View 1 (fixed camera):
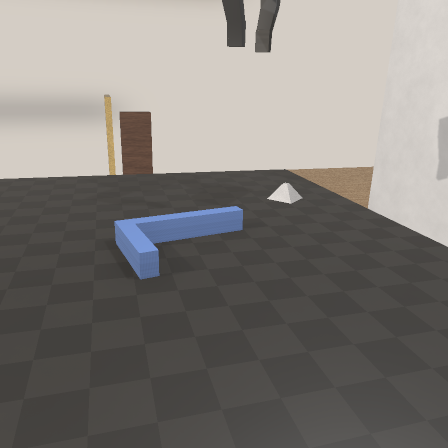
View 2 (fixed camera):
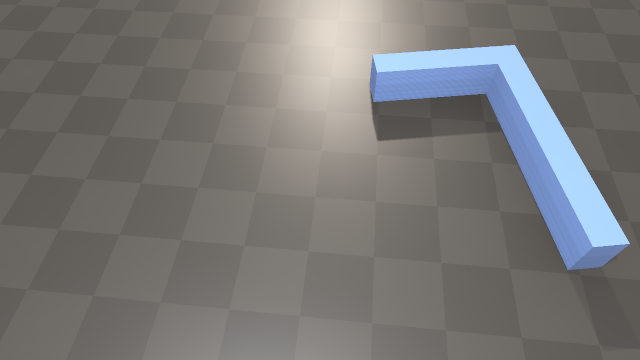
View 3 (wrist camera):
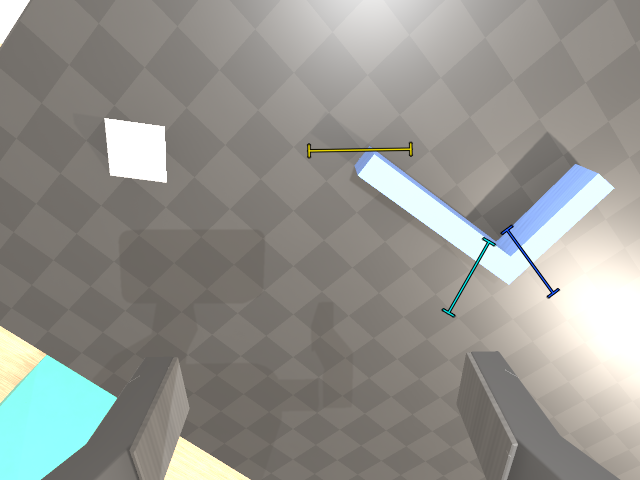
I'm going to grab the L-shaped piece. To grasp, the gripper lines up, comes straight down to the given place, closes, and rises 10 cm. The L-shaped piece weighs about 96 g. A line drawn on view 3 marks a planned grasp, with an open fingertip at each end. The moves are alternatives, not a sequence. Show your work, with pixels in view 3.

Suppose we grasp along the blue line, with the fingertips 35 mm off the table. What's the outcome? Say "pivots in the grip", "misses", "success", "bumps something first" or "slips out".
Open fingertips: (507, 229) and (553, 293)
Way in: clear.
Between the pads: nothing. They close 9 mm short of it.
Answer: misses

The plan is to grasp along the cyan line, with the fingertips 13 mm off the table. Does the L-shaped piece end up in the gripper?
Open fingertips: (448, 312) and (489, 241)
Way in: a finger hits the L-shaped piece at (486, 245).
Answer: No.
